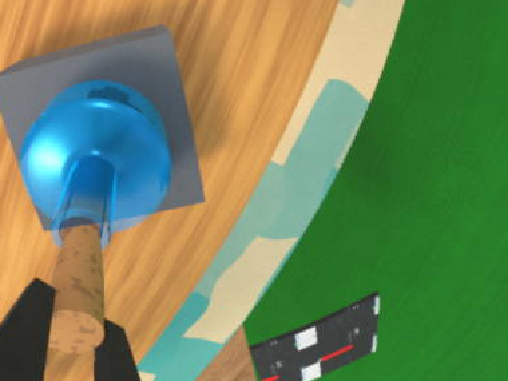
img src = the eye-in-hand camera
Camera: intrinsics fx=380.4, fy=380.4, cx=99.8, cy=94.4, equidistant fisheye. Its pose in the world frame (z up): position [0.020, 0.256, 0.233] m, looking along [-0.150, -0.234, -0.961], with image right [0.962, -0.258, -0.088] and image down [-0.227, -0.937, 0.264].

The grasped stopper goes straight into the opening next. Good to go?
No. Tilt the grasped stopper's tail end 2 deg left and 5 deg farther from the camera, pivoting on its tip. Shift the grasped stopper 1.3 mm left and 2.7 mm farther from the camera. Then guide it straight in.

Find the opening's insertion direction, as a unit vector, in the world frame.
[0.00, 0.00, -1.00]

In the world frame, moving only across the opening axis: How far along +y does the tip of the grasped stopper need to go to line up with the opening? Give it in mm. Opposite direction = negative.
-1.9

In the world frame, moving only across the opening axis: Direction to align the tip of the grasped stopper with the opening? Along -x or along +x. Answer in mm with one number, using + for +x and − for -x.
-2.4

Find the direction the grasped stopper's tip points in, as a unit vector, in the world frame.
[-0.08, -0.06, -1.00]

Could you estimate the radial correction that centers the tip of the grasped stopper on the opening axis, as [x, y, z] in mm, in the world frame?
[-2.4, -1.9, 0.0]
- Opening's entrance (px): (80, 234)
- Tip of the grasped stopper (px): (82, 240)
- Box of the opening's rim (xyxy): [58, 216, 101, 250]
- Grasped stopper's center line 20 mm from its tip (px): (77, 278)
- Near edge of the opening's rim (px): (83, 216)
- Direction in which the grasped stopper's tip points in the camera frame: [0.03, -0.19, 0.98]
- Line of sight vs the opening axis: 37 deg
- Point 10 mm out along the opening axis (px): (75, 252)
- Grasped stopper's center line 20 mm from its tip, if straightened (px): (73, 282)
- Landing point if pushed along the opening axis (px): (85, 228)
